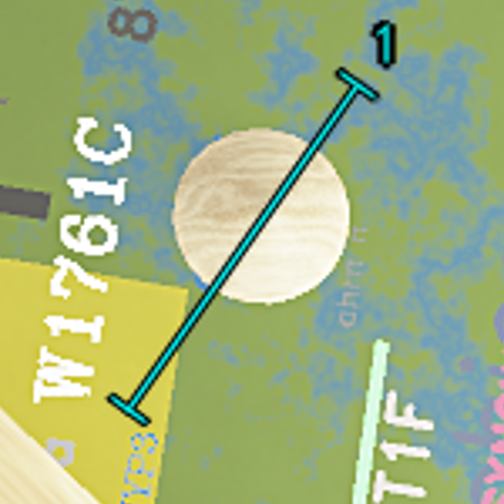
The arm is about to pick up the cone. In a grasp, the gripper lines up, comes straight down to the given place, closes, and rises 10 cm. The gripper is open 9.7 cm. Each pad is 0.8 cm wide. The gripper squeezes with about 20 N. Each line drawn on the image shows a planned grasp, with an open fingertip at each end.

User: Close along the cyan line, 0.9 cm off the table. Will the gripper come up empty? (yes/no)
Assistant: yes
